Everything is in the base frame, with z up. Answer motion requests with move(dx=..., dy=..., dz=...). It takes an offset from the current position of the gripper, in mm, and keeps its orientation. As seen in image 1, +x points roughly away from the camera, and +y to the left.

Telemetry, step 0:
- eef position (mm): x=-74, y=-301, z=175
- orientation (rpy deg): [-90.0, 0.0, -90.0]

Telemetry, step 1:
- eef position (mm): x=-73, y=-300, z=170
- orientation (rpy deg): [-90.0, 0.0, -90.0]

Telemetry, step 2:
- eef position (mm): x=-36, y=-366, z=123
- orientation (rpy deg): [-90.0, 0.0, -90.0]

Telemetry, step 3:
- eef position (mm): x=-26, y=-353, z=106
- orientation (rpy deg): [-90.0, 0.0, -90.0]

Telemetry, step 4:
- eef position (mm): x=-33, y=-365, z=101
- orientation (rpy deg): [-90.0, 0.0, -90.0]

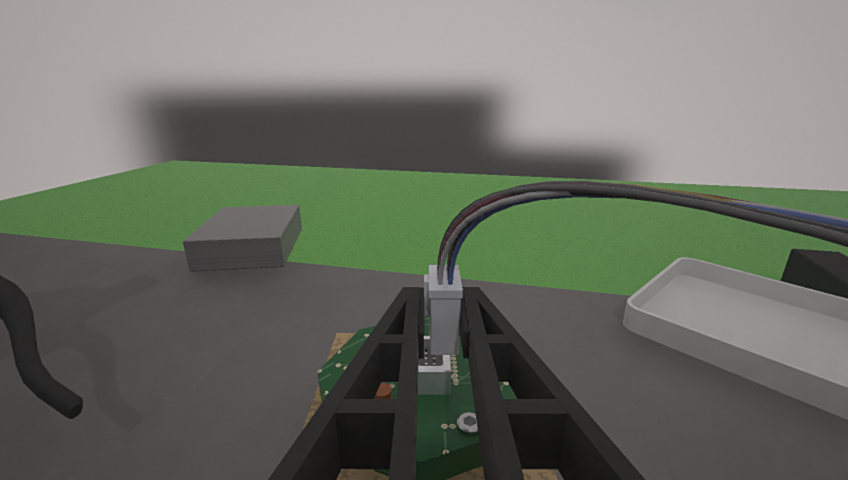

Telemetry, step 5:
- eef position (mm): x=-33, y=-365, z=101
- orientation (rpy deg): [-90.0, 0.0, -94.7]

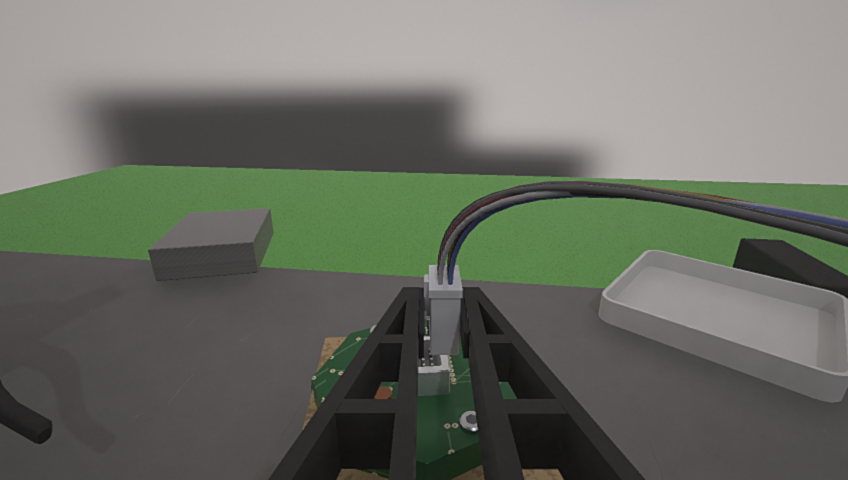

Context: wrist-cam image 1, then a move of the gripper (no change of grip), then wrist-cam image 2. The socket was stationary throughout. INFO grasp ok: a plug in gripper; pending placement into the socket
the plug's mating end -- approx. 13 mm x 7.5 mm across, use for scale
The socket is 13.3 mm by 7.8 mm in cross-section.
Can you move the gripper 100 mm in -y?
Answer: move(dx=0, dy=-100, dz=0)
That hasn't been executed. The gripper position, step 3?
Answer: x=-26, y=-353, z=106
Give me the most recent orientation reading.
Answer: [-90.0, 0.0, -94.7]
